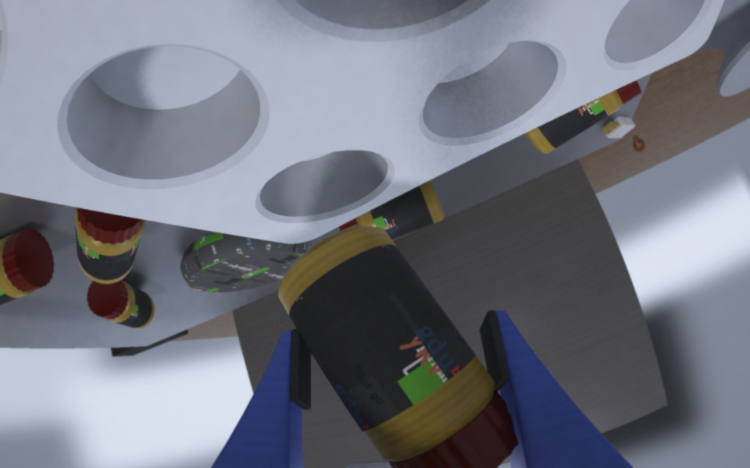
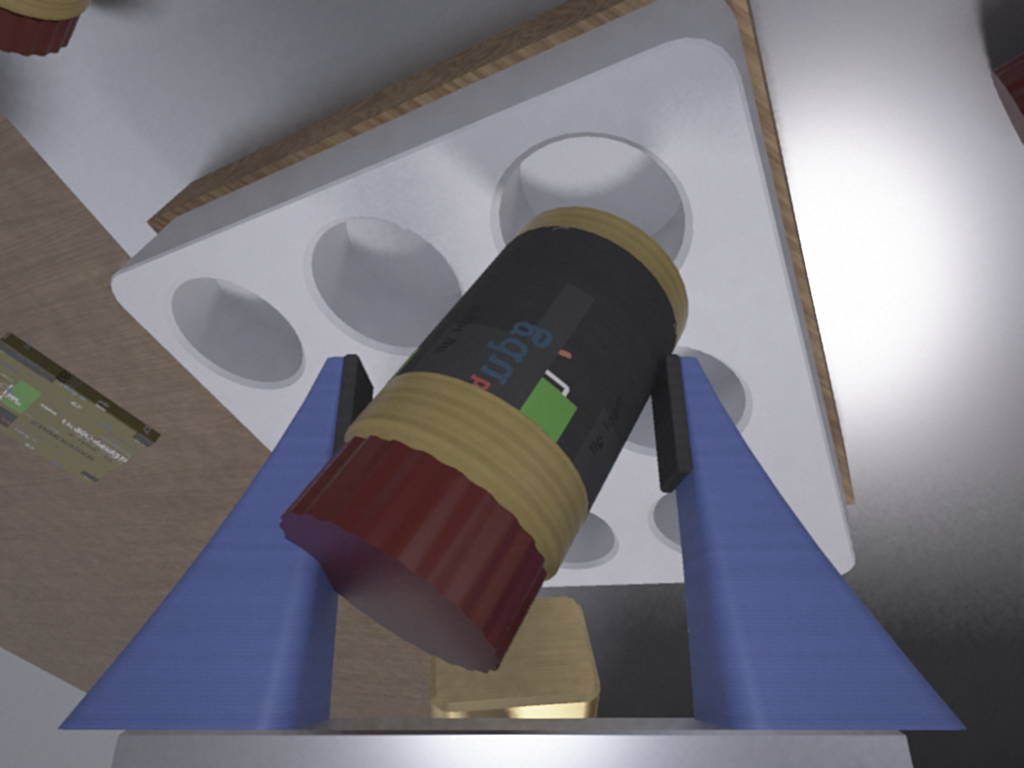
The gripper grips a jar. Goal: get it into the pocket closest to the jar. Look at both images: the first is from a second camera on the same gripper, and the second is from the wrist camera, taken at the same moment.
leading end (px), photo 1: [330, 261]
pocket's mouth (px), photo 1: [326, 191]
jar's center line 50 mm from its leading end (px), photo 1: [437, 419]
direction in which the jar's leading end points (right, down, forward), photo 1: [-0.55, -0.76, 0.34]
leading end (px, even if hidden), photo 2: [599, 285]
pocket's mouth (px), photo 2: [588, 231]
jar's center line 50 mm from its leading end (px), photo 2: [449, 504]
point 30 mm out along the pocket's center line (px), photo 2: [564, 326]
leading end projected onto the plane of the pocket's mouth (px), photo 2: [611, 226]
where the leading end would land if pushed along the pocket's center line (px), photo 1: [312, 198]
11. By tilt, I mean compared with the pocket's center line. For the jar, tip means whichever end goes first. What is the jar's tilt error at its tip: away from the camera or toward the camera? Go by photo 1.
The tip is off by 5.8° away from the camera.
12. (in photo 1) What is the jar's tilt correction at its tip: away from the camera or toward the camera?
The tip needs 5.8° toward the camera.
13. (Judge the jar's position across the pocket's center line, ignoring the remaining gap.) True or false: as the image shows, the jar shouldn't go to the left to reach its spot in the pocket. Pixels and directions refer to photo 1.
True
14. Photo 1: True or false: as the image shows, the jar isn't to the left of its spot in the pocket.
False
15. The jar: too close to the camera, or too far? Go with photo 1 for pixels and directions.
Too far
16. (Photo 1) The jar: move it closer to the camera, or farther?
Closer
